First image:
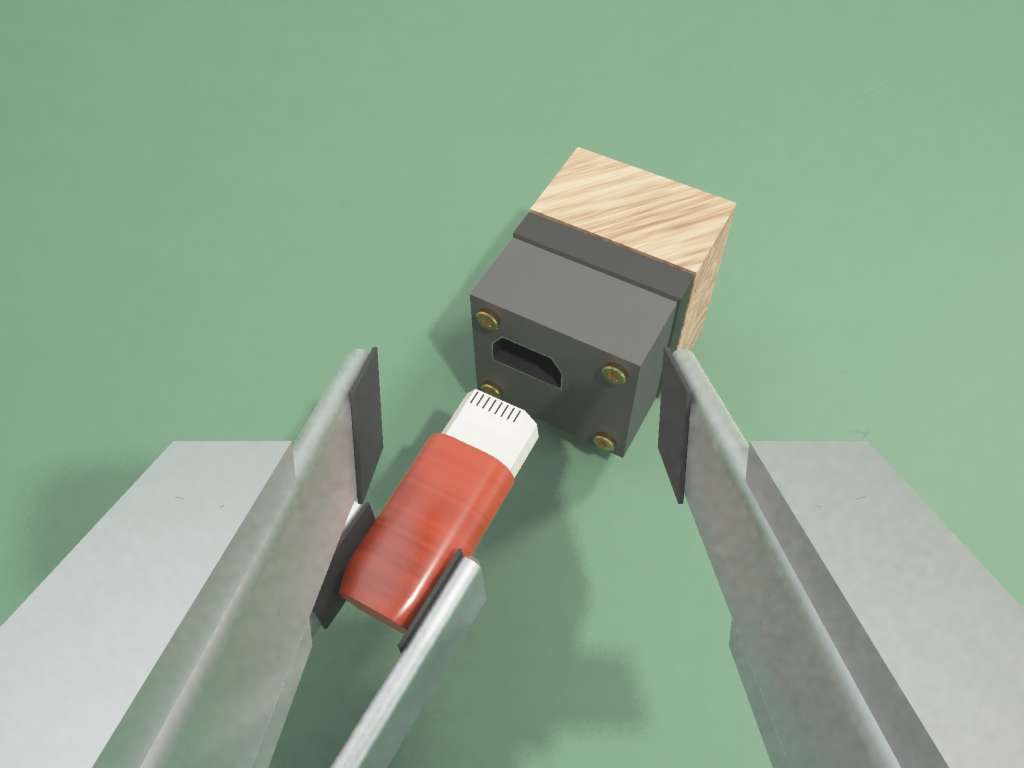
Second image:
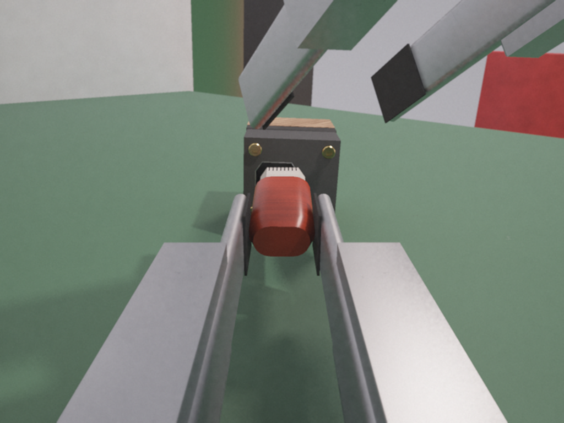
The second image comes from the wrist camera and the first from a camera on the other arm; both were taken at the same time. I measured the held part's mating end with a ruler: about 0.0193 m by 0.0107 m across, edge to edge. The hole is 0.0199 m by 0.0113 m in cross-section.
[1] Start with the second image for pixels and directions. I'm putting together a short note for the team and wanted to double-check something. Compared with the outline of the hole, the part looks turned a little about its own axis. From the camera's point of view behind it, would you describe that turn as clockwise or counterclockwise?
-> Counterclockwise
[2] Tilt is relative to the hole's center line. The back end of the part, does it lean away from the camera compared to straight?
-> Yes
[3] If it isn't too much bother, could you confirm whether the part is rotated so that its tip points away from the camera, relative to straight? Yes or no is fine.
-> No
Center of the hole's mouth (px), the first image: x=526, y=361
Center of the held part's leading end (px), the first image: x=502, y=410
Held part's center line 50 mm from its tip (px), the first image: x=389, y=591
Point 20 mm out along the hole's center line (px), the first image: x=487, y=419
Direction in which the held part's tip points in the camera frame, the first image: [0.48, -0.77, 0.41]
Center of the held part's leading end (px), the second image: x=282, y=178
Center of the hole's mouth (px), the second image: x=276, y=174
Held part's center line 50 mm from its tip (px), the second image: x=281, y=233
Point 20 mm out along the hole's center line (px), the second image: x=276, y=186
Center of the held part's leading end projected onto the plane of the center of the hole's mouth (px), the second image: x=282, y=168
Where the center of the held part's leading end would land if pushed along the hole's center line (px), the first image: x=536, y=358
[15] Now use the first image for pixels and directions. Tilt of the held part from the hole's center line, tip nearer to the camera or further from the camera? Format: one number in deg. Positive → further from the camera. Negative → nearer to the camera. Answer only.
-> -5.6
